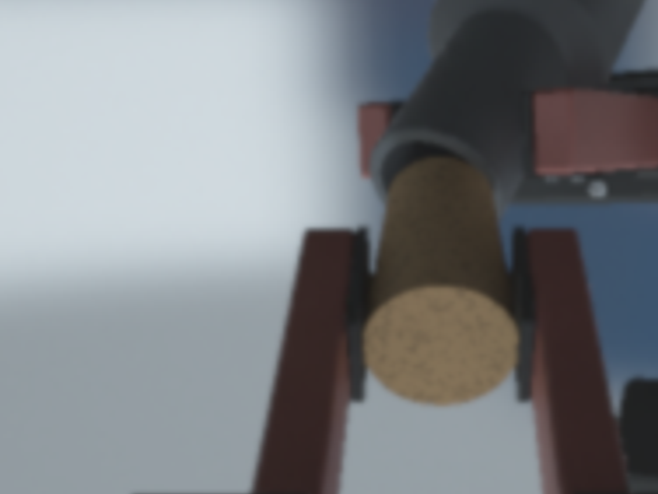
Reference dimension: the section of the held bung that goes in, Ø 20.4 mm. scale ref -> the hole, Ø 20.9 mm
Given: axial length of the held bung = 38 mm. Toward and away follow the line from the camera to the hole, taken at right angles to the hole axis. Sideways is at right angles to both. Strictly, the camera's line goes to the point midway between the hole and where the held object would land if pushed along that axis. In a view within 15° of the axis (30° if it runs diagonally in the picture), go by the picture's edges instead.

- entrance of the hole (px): [434, 189]
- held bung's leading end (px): [440, 204]
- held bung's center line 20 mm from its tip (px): [440, 274]
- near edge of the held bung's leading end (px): [461, 160]
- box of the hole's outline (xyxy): [380, 140, 489, 233]
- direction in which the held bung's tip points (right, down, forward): [-0.01, -0.60, 0.80]
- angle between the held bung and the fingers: 0 degrees
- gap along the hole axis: 6 mm
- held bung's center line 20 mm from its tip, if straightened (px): [393, 286]
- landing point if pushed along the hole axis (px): [454, 181]
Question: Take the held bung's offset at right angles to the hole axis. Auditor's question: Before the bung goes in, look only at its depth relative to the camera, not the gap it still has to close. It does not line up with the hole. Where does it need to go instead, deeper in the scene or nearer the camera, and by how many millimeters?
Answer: Deeper in the scene, 4 mm
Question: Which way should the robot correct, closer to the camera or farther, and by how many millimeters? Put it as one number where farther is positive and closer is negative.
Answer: +4 mm
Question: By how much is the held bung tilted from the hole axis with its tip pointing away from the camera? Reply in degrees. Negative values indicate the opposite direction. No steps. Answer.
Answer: 19
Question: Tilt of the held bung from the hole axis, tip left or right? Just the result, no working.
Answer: left
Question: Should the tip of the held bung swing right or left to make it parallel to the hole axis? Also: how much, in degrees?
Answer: 15 degrees right
